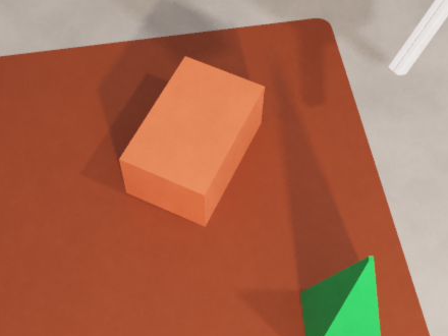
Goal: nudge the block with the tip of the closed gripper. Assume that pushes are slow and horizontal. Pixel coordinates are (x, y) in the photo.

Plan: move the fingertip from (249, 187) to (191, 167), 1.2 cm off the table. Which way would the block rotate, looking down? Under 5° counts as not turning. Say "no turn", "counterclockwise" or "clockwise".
clockwise

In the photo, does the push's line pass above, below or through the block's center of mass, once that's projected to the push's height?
Below it

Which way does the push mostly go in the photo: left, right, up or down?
left
